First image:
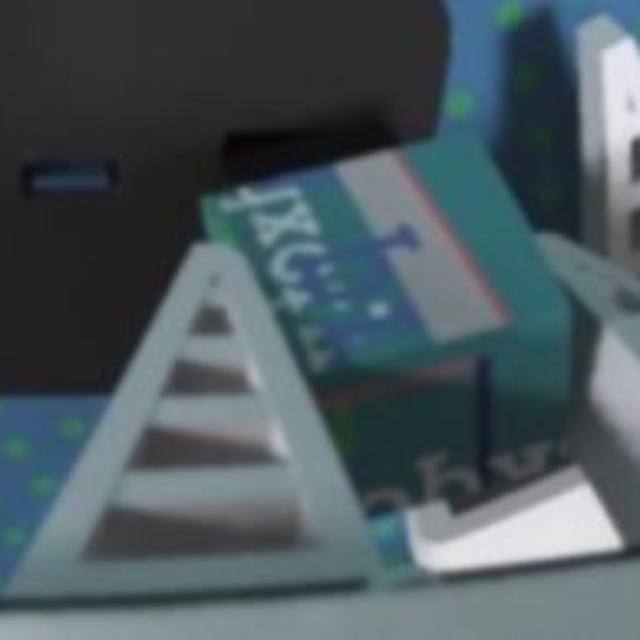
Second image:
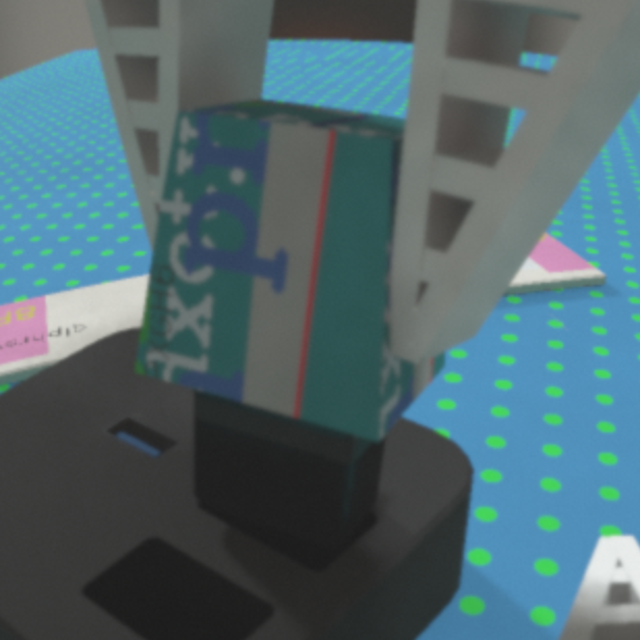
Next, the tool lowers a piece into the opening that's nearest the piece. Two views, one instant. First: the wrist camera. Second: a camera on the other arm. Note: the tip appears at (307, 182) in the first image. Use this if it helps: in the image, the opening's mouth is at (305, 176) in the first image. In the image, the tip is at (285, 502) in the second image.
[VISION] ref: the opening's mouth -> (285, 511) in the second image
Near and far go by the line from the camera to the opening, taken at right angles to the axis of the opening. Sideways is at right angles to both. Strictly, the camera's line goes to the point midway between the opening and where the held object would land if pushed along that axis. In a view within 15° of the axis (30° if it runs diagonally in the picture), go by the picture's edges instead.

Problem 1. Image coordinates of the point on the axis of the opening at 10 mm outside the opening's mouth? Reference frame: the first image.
(323, 221)
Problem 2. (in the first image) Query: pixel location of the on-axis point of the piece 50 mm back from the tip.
(446, 421)
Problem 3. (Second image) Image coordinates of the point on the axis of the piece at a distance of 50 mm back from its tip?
(317, 119)
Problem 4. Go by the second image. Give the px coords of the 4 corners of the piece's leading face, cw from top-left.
(194, 502), (240, 461), (374, 503), (337, 551)
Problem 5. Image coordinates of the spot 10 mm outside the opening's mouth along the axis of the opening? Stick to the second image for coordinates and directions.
(282, 451)
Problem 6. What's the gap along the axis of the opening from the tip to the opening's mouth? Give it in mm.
1.5 mm
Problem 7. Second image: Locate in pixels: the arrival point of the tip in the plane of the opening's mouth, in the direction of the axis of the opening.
(286, 511)
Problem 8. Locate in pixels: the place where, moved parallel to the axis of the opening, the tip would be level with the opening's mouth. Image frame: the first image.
(305, 176)
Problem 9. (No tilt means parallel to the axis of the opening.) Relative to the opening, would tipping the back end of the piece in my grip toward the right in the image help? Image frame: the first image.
No
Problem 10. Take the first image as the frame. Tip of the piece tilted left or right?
Left
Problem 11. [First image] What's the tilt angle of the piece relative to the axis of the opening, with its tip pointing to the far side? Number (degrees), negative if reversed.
7
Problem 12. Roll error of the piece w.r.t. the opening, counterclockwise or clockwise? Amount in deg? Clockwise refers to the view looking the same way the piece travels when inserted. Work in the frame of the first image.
Counterclockwise, 14 degrees
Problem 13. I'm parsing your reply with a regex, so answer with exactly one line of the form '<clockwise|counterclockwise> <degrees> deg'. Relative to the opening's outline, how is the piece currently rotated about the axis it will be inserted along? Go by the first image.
counterclockwise 14 deg
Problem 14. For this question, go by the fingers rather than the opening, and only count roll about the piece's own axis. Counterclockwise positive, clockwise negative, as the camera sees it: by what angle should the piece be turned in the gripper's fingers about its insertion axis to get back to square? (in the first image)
-14°
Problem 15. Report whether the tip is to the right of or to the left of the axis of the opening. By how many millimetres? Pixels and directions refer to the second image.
0.0 mm
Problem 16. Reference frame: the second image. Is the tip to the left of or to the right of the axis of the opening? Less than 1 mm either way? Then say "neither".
neither
